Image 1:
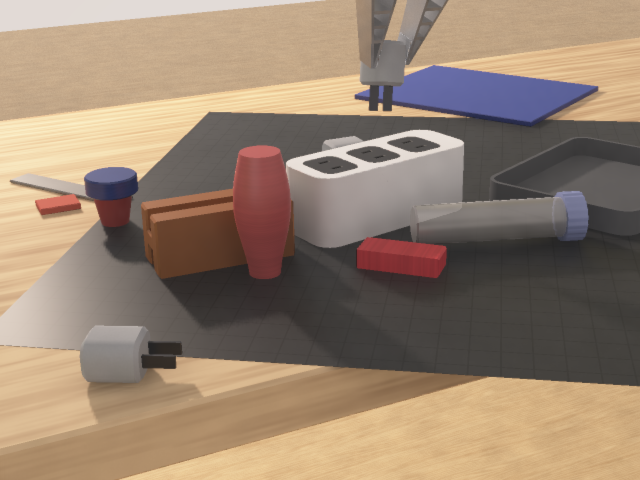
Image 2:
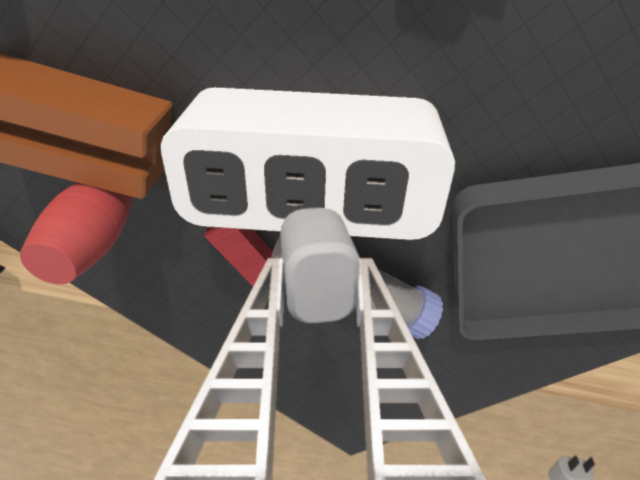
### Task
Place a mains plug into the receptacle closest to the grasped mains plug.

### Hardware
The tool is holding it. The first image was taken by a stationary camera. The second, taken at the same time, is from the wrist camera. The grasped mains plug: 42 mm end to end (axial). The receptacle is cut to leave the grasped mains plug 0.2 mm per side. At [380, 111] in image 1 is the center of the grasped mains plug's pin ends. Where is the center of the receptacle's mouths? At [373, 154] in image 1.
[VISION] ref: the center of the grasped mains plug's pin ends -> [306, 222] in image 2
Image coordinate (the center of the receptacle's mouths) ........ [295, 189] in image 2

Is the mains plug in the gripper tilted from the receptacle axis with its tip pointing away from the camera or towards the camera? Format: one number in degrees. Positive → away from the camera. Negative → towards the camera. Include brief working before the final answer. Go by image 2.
Tip at [306, 222]
30 mm back along its center line: [318, 266]
If it were straight, that would be at [297, 280]
The difference has a component of 14.8 px towards the camera
At about 2.43 px/mm, that's 14.8 / 2.43 = 6.1 mm
Its rear end leans asin(6.1 / 30) = 12° that way, so its tip points away from the camera
So: 12
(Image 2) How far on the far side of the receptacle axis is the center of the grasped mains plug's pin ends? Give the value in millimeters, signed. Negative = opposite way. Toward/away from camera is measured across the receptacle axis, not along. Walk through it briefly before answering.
Image 2: tip at [306, 222], receptacle at [295, 189]
Image 1: tip at [380, 111], receptacle at [373, 154]
Let g be the gap along the axis, d the offset away from image 2's camera, and s the offset to the right in image 2
s ≈ 6.8 mm
In image 2 it looks 10.4 mm out along the axis: 0.54 g + 0.84 d - 0.03 s = 10.4
In image 1 it looks 25.9 mm out along the axis: 0.95 g - 0.26 d + 0.15 s = 25.9
Solving: g = 25.2 mm, d = -3.6 mm
So: -3.6
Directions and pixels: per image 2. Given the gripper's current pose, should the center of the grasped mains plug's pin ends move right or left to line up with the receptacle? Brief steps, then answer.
Tip at [306, 222], receptacle at [295, 189]
Gap along the axis ≈ 25.1 mm
Pushed straight in, it lands at [312, 185]
Its miss has a component of 16.7 px right
Scale that way ≈ 2.47 px/mm
Offset = 16.7 / 2.47 = 6.8 mm
So: left
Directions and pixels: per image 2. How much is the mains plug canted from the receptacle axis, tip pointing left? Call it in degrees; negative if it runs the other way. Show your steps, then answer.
Tip at [306, 222]
30 mm back along its center line: [318, 266]
If it were straight, that would be at [297, 280]
The difference has a component of 17.6 px right
At about 3.31 px/mm, that's 17.6 / 3.31 = 5.3 mm
Its rear end leans asin(5.3 / 30) = 10° that way, so its tip points left
So: 10
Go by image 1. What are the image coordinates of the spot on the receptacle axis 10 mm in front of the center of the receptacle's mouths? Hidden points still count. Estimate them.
[373, 138]
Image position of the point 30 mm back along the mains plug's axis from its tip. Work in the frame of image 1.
[382, 61]
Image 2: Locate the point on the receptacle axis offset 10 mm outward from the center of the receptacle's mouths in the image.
[292, 203]
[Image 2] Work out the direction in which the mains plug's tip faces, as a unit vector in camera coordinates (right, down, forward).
[-0.14, -0.47, 0.87]
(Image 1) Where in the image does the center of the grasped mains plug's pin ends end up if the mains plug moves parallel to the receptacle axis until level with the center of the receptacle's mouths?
[380, 151]
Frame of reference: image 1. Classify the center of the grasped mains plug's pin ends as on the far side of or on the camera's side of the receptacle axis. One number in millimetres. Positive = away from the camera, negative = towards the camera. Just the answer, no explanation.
6.3
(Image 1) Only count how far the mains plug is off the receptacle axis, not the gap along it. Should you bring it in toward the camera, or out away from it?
In toward the camera
